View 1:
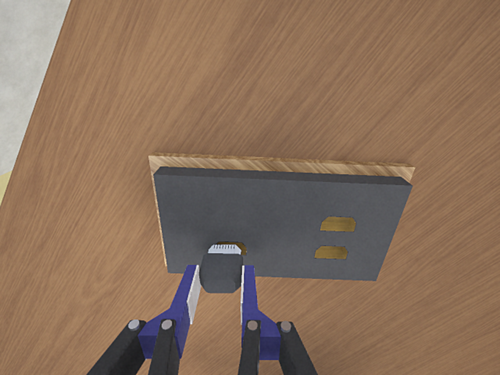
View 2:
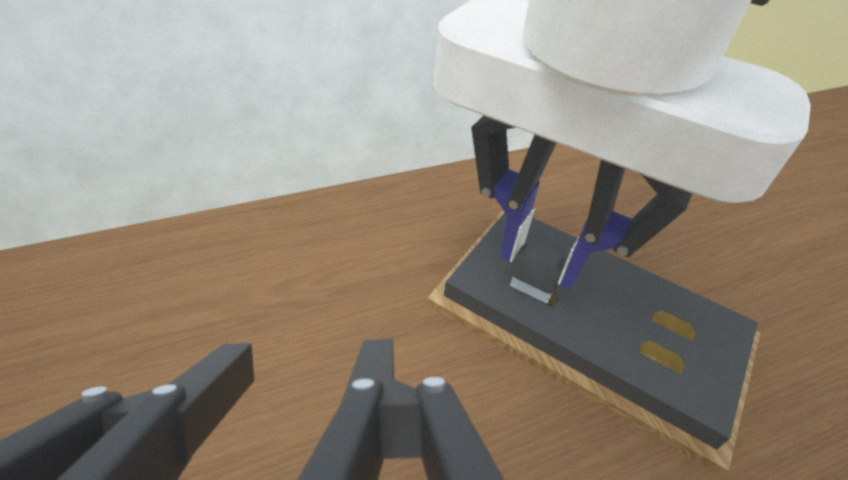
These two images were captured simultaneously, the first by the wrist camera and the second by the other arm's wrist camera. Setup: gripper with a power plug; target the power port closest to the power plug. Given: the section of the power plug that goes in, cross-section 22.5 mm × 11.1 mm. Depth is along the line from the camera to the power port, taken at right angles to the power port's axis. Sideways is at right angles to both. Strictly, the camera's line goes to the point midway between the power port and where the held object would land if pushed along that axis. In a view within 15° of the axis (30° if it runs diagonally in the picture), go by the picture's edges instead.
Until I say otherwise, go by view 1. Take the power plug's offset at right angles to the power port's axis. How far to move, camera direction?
1.6 mm toward the camera.
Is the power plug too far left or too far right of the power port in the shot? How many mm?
Left, 3.5 mm
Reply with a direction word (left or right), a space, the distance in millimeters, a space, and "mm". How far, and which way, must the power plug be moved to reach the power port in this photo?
right 3.5 mm
